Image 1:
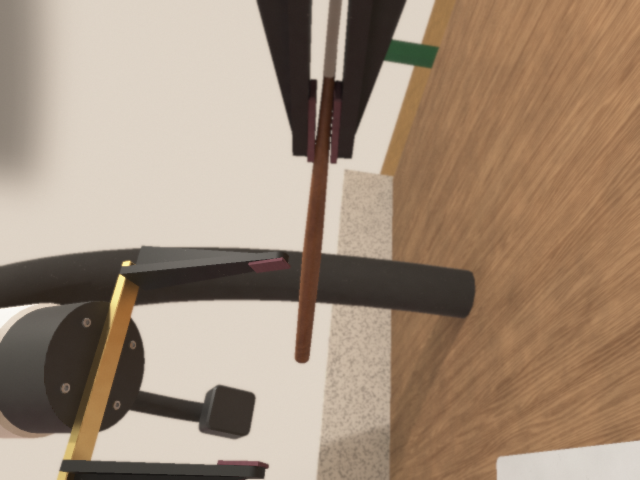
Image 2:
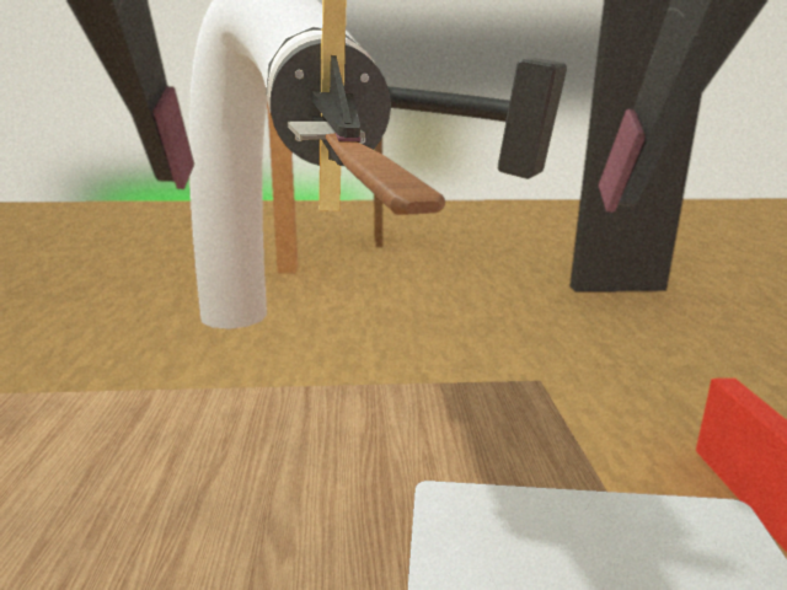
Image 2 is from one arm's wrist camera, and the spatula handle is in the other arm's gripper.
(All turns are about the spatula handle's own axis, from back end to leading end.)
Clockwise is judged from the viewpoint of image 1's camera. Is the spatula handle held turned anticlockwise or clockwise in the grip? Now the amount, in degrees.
2° clockwise
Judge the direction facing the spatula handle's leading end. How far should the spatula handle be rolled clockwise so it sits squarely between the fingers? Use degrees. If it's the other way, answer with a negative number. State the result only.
2
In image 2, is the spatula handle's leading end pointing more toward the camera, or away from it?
Toward
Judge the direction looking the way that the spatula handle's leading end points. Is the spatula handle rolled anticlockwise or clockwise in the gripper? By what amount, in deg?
2° clockwise
